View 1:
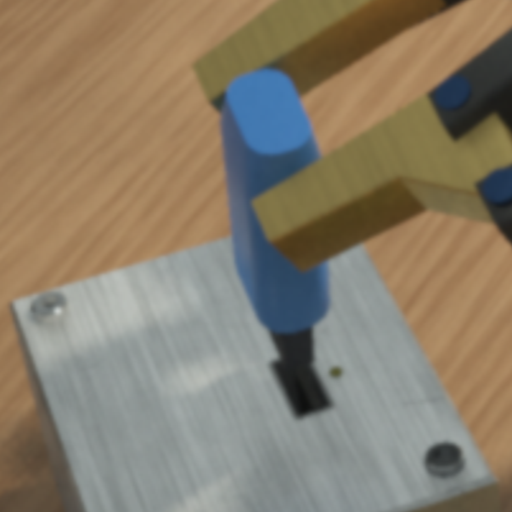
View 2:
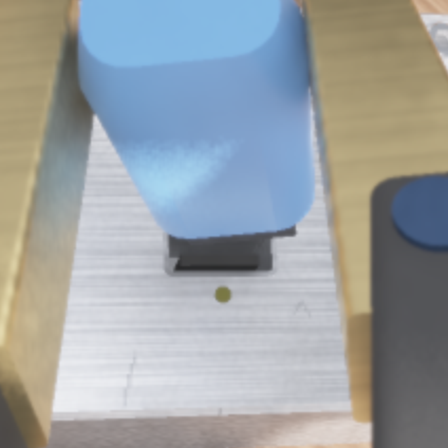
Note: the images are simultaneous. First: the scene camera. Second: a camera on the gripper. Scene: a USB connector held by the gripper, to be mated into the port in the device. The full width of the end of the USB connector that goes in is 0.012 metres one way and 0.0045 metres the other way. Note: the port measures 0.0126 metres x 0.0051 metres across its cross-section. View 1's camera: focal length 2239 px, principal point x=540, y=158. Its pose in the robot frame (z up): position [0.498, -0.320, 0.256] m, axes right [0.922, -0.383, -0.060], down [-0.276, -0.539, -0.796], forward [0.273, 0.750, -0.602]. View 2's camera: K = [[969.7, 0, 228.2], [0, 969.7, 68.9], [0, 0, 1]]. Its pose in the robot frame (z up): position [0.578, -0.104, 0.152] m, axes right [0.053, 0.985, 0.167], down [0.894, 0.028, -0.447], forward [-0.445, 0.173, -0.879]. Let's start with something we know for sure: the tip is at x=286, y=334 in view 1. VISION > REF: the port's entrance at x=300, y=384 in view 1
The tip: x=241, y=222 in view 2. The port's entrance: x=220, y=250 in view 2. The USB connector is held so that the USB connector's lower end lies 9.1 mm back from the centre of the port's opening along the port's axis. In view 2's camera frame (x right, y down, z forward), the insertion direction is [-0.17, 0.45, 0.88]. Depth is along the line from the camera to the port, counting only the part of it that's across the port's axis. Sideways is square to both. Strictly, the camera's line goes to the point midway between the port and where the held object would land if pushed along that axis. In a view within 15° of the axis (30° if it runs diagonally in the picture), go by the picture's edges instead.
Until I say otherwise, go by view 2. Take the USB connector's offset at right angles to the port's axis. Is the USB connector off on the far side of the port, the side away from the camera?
Yes

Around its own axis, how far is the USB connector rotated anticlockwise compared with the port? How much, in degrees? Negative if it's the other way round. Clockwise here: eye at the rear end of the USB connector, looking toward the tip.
1

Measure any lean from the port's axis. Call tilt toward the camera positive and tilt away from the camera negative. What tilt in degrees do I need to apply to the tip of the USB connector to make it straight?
+8°

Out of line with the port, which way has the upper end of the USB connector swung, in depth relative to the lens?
Toward the lens

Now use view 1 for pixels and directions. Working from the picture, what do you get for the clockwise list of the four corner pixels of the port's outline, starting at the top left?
x=271, y=363, x=304, y=352, x=331, y=406, x=297, y=417

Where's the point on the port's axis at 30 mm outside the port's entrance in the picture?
x=273, y=220

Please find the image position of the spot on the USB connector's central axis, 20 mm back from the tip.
x=279, y=249

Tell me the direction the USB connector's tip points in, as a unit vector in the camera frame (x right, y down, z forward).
[-0.04, 0.63, 0.78]

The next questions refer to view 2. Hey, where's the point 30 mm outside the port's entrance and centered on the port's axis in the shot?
x=272, y=159

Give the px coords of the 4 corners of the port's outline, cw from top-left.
x=168, y=230, x=270, y=230, x=273, y=271, x=169, y=272

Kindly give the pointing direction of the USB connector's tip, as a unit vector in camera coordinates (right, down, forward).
[0.10, 0.44, 0.89]

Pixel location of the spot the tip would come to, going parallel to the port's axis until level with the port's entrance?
x=228, y=245

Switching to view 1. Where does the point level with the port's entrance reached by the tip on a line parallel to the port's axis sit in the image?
x=294, y=381

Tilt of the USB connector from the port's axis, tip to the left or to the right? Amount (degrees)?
3° left
